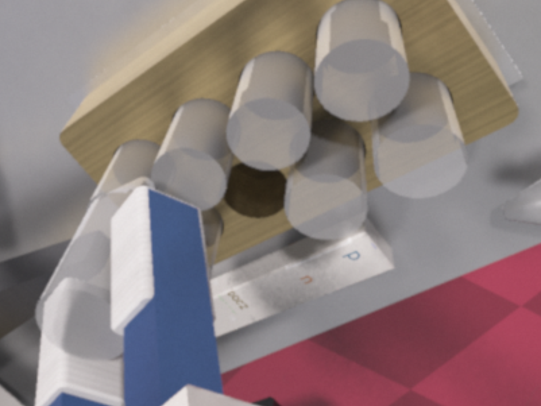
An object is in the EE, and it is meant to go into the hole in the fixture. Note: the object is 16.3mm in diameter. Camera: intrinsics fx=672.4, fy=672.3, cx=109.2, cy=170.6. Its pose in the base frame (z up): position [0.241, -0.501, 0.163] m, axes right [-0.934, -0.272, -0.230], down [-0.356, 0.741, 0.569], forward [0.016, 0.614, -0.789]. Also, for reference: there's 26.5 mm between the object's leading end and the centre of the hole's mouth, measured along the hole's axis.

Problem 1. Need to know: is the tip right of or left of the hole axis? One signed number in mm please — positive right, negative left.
-24.4

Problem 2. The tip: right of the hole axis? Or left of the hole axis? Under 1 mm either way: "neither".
Left

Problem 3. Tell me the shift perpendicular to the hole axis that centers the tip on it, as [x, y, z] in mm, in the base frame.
[-25.5, 7.4, 1.8]

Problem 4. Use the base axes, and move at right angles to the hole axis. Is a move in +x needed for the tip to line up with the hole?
No

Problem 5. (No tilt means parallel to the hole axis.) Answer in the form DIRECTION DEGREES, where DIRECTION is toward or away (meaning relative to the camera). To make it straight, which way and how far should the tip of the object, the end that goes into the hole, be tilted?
away 2

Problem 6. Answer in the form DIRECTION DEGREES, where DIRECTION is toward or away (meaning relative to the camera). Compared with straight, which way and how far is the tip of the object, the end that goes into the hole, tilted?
toward 2

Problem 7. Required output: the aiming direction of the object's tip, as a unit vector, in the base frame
[-0.07, 0.01, -1.00]

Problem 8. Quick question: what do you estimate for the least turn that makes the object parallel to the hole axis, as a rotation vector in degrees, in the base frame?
[2, 0, 0]

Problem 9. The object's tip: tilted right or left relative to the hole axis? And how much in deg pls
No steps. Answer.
1° right

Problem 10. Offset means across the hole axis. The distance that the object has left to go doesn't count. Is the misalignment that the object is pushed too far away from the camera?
No

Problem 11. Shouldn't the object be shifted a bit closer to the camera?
No

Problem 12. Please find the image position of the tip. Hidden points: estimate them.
[144, 185]

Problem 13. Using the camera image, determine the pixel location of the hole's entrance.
[254, 190]

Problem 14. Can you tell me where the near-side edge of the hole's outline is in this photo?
[264, 162]

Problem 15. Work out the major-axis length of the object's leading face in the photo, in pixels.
19

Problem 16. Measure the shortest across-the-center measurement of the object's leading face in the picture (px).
15

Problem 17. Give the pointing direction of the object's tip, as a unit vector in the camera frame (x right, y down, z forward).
[0.29, -0.54, 0.79]

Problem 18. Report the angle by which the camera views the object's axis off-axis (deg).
37
